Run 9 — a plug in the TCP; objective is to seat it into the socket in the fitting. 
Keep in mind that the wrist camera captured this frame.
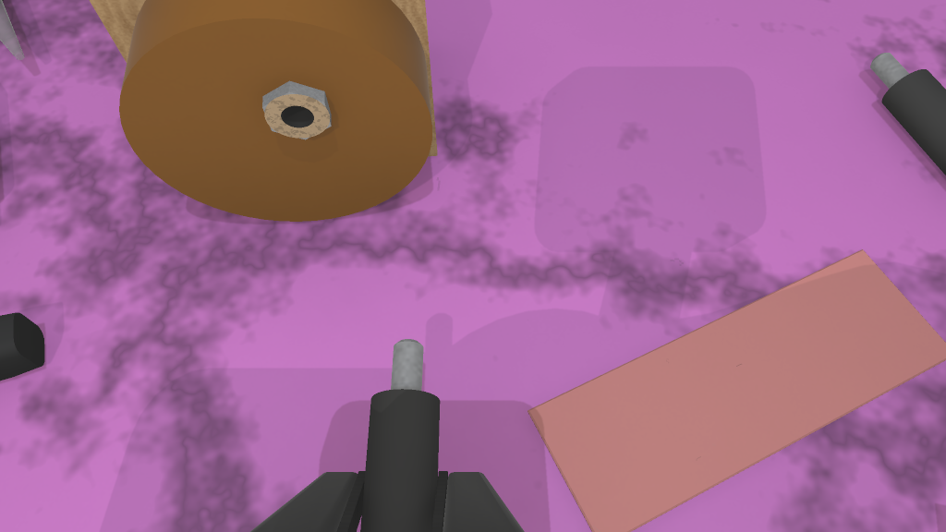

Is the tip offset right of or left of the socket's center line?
right
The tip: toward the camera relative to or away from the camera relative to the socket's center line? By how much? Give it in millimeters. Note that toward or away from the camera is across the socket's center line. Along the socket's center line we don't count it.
away, 16.8 mm
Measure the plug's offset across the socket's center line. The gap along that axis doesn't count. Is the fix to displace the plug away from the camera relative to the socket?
No
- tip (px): [408, 343]
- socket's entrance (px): [297, 116]
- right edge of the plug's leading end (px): [419, 343]
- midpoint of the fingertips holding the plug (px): [403, 481]
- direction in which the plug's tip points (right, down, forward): [0.00, -0.87, 0.49]
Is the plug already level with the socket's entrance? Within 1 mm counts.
no
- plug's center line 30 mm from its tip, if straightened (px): [419, 512]
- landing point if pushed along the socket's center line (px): [398, 173]
